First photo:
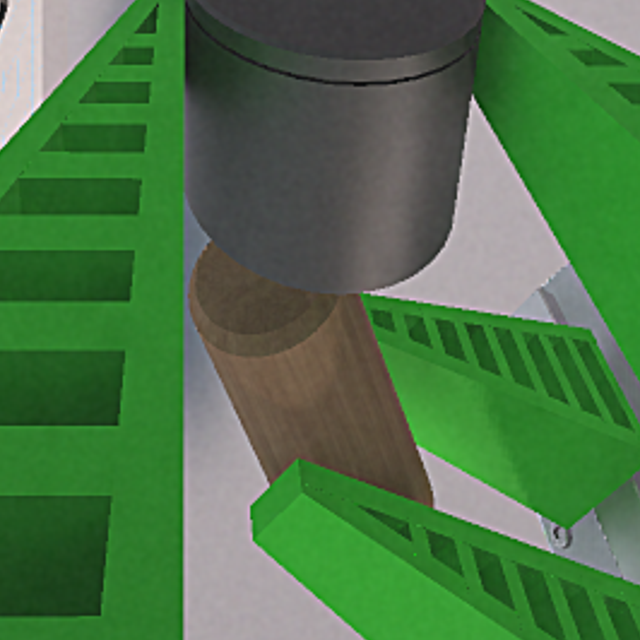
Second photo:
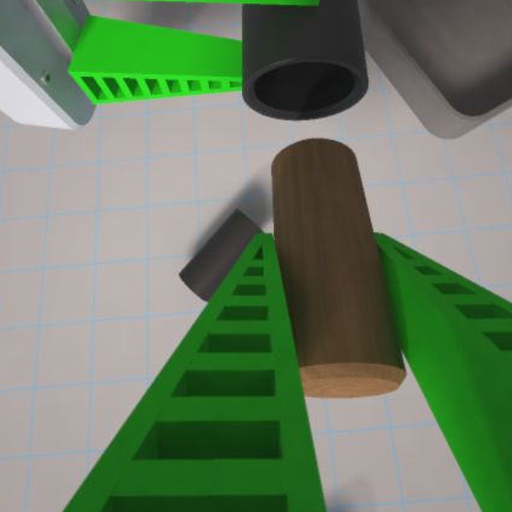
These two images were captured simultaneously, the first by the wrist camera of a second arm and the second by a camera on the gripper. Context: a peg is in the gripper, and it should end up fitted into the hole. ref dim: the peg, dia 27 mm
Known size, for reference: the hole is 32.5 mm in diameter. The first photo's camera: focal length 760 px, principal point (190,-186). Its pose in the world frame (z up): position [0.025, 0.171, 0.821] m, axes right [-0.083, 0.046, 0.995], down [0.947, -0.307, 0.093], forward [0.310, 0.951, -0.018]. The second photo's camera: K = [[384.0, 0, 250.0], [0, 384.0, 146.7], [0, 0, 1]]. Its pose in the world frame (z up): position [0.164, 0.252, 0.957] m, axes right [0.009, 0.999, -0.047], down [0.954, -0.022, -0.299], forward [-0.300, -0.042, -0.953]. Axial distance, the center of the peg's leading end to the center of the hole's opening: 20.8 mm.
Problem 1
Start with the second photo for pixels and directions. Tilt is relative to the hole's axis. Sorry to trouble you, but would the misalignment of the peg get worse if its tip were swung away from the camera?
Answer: Yes
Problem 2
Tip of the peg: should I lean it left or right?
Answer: Right.
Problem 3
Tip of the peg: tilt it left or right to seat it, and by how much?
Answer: Right by 3°
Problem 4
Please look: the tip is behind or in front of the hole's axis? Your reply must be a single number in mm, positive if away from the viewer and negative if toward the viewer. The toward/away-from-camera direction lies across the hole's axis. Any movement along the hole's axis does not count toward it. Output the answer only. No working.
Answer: 7.5
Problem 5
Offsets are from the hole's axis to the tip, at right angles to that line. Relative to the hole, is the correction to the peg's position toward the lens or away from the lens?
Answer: Toward the lens
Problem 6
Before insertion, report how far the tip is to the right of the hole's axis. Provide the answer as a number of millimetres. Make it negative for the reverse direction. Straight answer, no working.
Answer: 1.3
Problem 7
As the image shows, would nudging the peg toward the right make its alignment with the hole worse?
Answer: Yes
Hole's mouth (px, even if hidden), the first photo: (315,175)
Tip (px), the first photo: (261,266)
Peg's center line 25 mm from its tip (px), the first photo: (305,371)
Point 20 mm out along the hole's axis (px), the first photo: (307,276)
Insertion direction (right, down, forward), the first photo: [0.01, -0.95, -0.31]
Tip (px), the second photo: (312,162)
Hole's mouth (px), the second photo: (304,94)
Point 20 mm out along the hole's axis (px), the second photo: (307,151)
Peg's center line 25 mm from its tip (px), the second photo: (322,231)
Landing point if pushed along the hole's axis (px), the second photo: (308,104)
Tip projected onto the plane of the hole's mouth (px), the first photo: (266,163)
